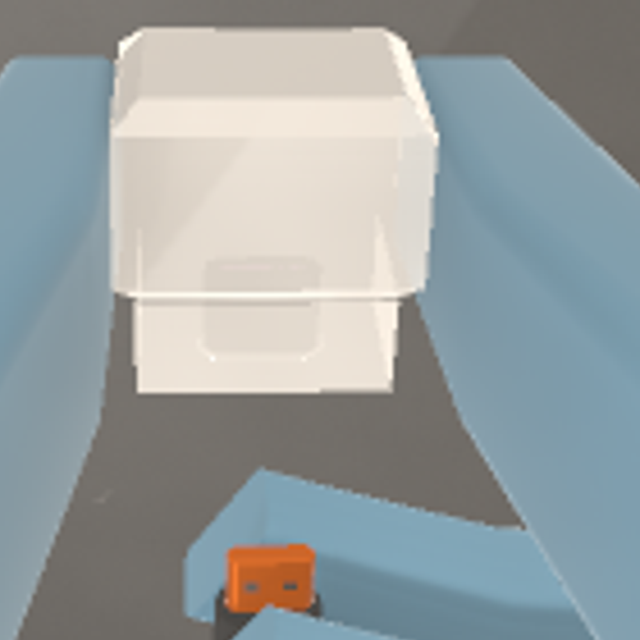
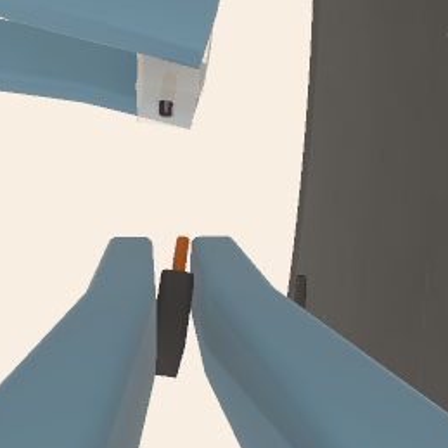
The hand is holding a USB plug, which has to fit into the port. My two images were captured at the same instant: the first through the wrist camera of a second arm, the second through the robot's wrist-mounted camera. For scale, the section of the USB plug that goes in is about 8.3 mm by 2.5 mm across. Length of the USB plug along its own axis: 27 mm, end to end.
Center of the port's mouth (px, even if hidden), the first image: (260, 343)
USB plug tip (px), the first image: (271, 552)
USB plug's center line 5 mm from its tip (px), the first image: (269, 589)
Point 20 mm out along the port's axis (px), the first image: (253, 532)
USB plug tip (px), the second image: (182, 240)
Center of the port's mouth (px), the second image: (165, 108)
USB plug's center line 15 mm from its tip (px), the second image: (171, 313)
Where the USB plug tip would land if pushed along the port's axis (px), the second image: (200, 109)
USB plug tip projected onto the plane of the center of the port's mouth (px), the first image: (283, 290)
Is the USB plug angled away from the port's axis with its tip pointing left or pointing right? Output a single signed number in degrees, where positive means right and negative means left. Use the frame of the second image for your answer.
0.0
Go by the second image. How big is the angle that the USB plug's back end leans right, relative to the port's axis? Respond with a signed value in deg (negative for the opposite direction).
0.0
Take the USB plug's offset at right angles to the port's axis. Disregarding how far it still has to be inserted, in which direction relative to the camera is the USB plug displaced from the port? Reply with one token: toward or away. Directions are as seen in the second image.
toward
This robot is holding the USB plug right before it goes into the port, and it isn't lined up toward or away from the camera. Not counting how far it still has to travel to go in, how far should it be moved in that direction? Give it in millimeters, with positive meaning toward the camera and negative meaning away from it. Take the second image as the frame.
-2.3 mm
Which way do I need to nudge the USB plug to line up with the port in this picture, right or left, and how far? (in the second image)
Left, 7.6 mm
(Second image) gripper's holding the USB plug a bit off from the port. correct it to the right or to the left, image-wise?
to the left
